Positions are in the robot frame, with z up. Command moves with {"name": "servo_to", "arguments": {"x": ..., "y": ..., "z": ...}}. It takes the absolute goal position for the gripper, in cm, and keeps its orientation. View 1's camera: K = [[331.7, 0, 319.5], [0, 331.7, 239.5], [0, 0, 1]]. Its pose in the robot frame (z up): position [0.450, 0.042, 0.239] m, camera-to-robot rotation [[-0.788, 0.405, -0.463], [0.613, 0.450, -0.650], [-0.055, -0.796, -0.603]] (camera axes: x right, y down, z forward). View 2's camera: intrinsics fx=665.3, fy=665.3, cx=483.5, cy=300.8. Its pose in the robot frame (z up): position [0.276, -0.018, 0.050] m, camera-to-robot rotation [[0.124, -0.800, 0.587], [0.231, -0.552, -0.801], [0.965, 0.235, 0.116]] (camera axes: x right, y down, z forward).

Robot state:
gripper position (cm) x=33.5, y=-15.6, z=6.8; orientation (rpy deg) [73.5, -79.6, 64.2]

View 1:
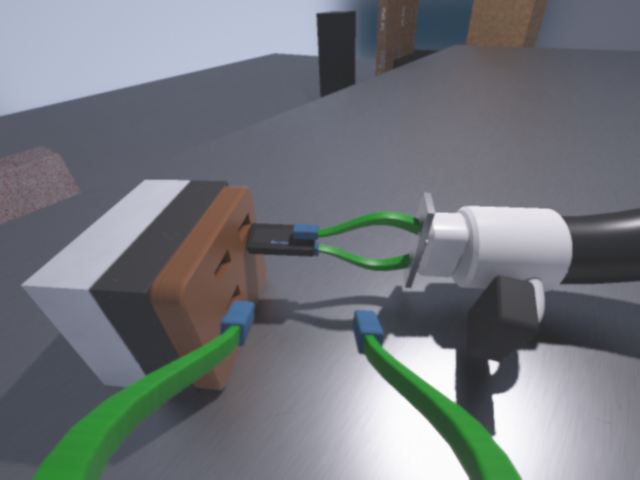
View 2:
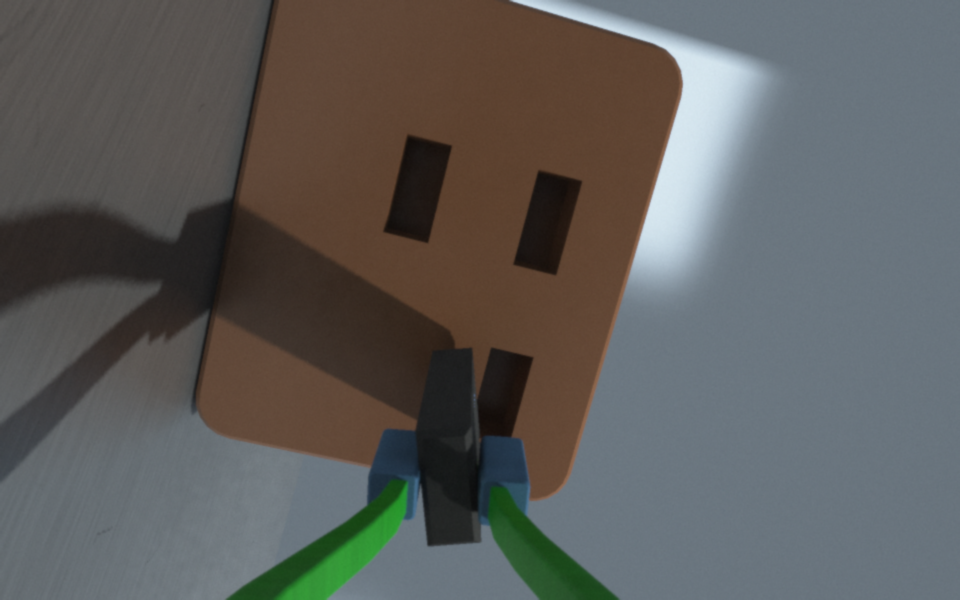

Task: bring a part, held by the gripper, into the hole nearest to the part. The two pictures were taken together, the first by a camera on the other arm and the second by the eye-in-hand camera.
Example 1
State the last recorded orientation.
[73.5, -79.6, 64.2]
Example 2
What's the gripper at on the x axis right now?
33.5
